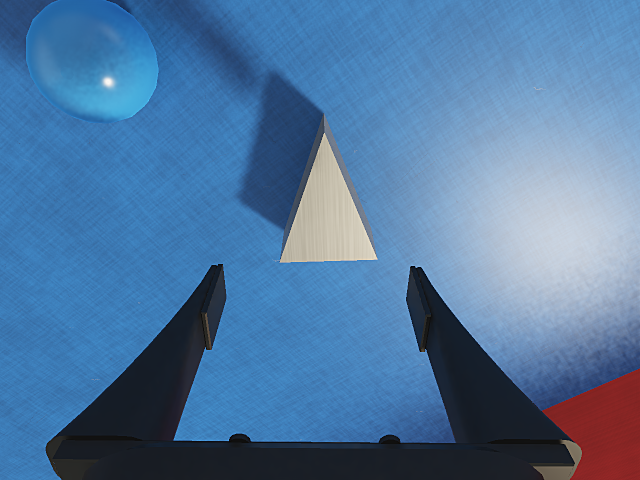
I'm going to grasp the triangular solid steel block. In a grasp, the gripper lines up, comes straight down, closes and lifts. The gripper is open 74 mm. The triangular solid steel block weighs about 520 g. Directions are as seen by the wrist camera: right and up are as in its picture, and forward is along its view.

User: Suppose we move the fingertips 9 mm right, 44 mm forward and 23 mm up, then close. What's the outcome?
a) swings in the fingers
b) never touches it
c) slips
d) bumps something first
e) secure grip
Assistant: b

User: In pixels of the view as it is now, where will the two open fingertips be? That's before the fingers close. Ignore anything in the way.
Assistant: (261, 226) and (409, 228)

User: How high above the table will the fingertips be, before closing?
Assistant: 43 mm

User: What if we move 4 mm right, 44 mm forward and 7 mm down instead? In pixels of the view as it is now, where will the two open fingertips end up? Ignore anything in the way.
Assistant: (250, 287) and (398, 288)

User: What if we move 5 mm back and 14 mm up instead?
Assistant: (222, 245) and (410, 248)

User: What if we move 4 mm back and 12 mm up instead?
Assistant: (222, 252) and (410, 254)

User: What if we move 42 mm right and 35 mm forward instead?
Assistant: (327, 274) and (481, 276)
